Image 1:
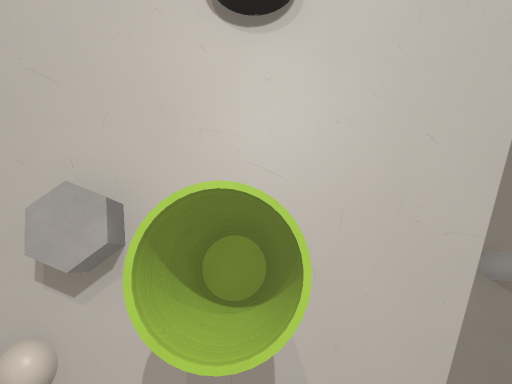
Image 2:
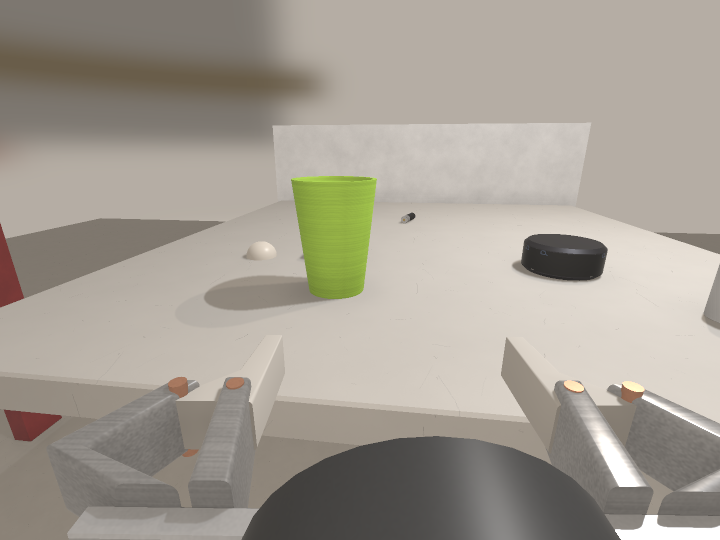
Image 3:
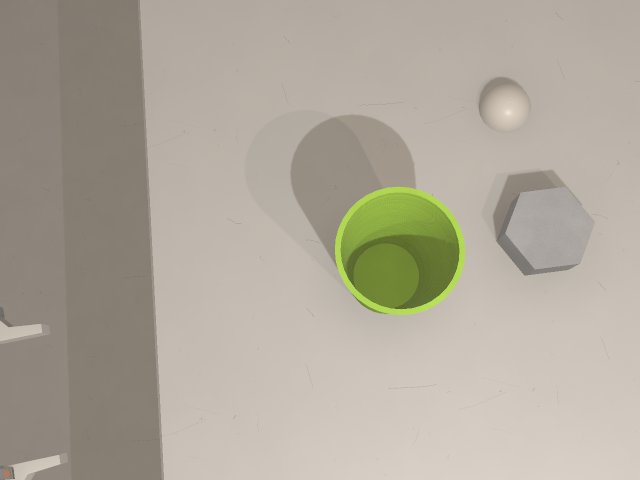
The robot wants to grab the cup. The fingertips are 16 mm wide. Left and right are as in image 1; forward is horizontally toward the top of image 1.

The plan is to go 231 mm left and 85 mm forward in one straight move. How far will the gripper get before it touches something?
About 197 mm
